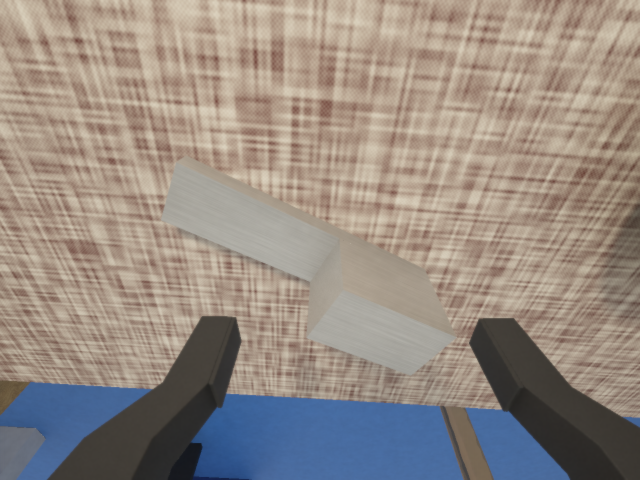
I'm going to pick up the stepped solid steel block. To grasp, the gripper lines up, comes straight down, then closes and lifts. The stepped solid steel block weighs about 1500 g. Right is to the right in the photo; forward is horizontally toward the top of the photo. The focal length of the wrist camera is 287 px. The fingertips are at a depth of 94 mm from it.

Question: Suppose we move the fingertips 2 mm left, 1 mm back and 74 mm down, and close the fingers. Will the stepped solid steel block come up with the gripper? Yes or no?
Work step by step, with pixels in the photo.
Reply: Open fingertips: [269, 222] and [409, 222]
Their height above the table: 19 mm
Way in: clear.
Between the pads: nothing. They close 6 mm short of it.
Answer: No
